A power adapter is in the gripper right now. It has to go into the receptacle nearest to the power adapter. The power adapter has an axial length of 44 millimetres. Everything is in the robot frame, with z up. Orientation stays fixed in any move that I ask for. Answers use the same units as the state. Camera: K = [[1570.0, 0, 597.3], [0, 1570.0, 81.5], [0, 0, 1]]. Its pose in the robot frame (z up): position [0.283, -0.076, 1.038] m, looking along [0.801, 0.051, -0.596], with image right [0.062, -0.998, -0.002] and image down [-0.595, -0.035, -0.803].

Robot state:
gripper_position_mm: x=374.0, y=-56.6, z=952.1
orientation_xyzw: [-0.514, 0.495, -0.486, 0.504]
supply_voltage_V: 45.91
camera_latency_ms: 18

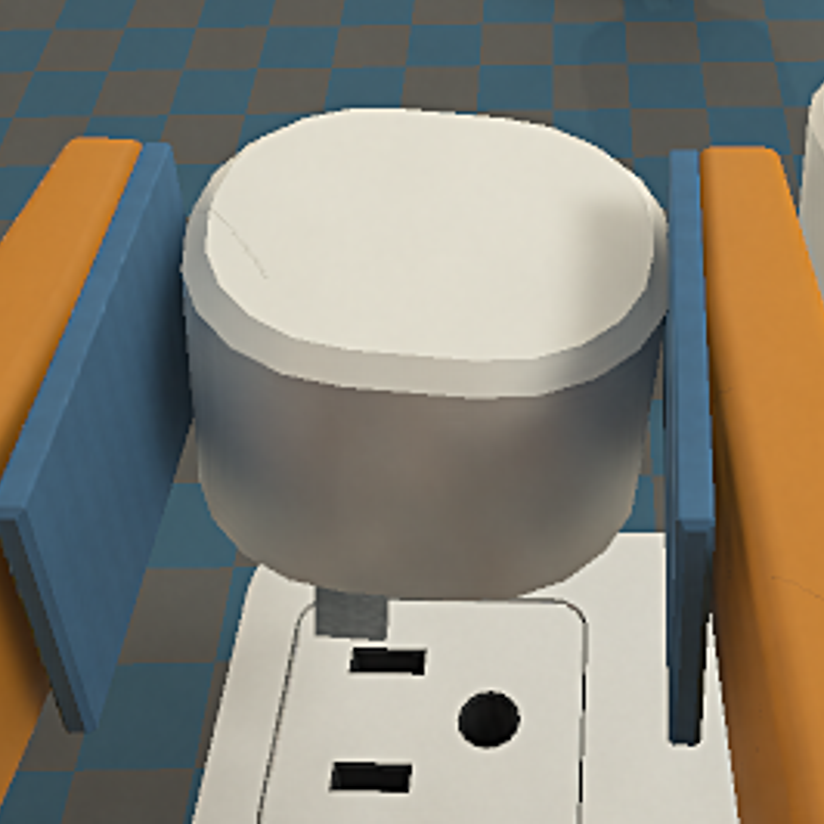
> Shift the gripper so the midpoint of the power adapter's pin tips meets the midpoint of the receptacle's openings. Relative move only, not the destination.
x=-0.9, y=0.0, z=-21.7
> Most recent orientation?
[-0.514, 0.495, -0.486, 0.504]
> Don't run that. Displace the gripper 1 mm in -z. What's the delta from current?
x=0.0, y=0.0, z=-1.0
